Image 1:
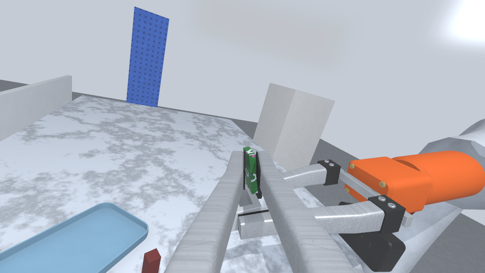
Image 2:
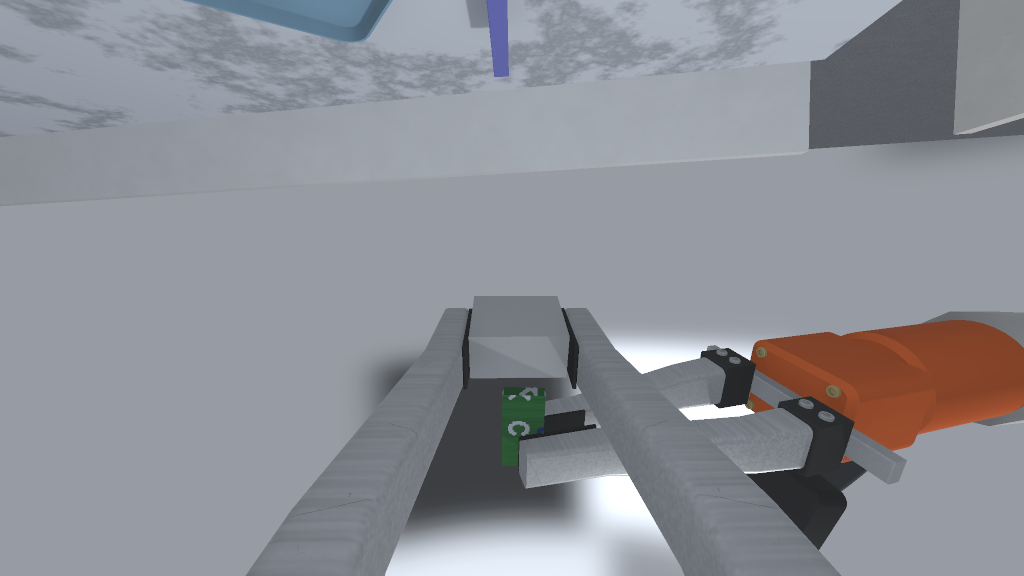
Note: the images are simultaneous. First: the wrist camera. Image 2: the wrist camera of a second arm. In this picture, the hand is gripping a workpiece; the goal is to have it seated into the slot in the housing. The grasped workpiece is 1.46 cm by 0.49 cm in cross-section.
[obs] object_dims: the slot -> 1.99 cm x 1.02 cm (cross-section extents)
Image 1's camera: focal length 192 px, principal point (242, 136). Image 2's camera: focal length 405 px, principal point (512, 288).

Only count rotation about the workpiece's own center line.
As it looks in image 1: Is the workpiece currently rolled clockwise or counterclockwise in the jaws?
counterclockwise
